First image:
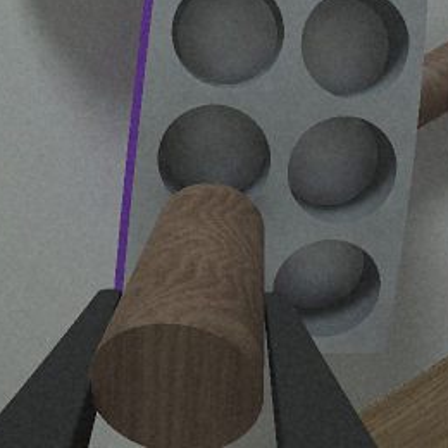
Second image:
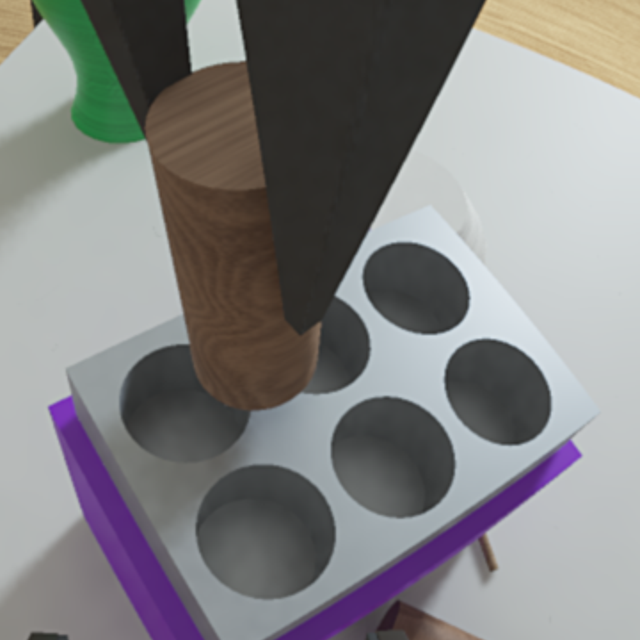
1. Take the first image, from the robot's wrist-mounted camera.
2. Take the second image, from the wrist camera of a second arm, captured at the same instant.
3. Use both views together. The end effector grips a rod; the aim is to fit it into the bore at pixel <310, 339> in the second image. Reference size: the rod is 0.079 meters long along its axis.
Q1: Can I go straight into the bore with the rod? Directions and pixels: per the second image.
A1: No. Tilt the rod's back end 7.1 degrees to the right and 3.6 degrees away from the viewer, pivoting on its tip. Move the rod 13.1 mm to the right and 15.7 mm away from the viewer. Then guide it straight in.
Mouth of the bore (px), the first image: [214, 159]
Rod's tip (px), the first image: [210, 232]
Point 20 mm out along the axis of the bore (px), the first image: [213, 171]
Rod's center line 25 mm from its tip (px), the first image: [202, 269]
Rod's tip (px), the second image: [255, 354]
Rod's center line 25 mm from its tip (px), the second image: [252, 299]
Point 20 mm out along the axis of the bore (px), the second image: [324, 297]
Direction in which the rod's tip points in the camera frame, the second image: [0.09, 0.43, 0.90]
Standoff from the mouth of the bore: 10.2 mm
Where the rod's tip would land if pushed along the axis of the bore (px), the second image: [250, 373]
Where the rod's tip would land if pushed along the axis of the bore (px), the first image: [211, 223]
